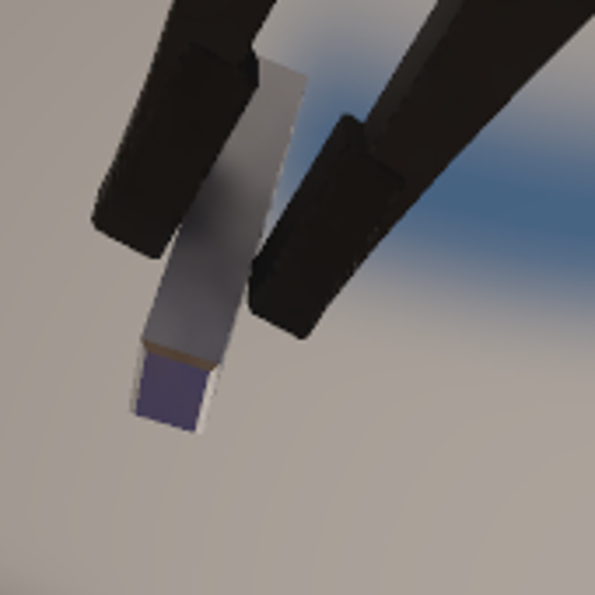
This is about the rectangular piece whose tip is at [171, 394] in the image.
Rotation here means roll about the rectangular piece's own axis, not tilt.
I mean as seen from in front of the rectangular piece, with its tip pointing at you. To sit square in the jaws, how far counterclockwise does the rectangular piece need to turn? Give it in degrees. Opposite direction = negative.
-15
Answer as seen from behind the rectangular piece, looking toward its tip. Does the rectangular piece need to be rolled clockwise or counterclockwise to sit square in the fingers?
Counterclockwise
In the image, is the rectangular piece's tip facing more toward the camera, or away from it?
Toward
